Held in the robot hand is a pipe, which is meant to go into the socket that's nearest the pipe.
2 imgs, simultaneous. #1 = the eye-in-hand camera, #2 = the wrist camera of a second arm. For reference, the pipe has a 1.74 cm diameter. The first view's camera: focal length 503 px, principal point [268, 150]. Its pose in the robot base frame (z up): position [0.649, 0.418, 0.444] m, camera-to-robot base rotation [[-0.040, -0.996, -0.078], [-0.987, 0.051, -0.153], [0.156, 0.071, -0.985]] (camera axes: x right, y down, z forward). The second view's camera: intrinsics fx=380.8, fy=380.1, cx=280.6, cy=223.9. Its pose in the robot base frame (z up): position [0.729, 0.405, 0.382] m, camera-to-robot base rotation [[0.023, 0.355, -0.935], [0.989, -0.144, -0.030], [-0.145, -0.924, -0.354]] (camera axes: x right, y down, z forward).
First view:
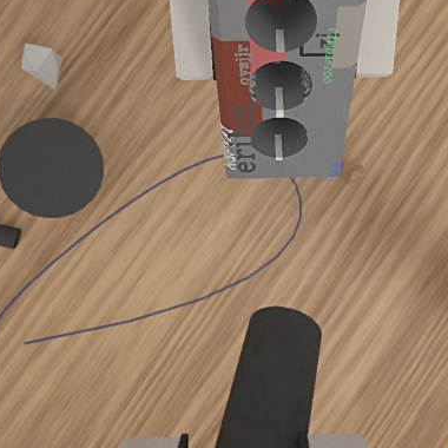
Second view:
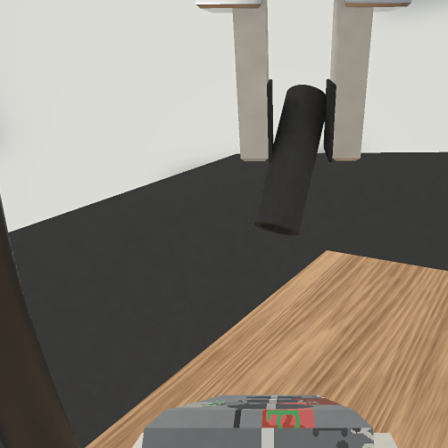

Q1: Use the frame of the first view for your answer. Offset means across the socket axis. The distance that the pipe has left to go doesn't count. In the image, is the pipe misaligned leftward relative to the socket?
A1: Yes

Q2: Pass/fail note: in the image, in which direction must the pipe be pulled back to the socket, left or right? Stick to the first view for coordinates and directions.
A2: Right

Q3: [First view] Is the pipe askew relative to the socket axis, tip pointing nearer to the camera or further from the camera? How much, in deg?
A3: 11° further

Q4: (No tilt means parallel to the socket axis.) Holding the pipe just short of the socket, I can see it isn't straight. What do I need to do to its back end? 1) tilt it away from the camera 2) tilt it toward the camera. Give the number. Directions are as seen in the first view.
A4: 1

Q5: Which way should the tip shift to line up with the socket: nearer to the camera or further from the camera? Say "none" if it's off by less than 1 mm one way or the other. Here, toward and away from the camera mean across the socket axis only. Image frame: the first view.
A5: nearer

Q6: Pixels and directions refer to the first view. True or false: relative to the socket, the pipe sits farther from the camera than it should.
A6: True

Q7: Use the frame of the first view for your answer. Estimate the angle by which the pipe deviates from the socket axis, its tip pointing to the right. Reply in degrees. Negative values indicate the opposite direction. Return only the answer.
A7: 12

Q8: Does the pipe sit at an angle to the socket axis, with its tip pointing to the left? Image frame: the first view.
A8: no
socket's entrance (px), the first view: [279, 138]
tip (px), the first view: [285, 329]
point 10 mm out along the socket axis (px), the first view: [280, 163]
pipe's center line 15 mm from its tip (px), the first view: [272, 390]
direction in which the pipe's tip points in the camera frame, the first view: [0.20, -0.60, 0.78]
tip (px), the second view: [276, 229]
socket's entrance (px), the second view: [273, 397]
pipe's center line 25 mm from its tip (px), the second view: [291, 167]
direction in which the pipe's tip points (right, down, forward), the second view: [-0.22, 0.95, -0.20]
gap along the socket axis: 57.0 mm
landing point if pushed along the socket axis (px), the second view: [275, 396]
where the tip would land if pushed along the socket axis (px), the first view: [277, 151]
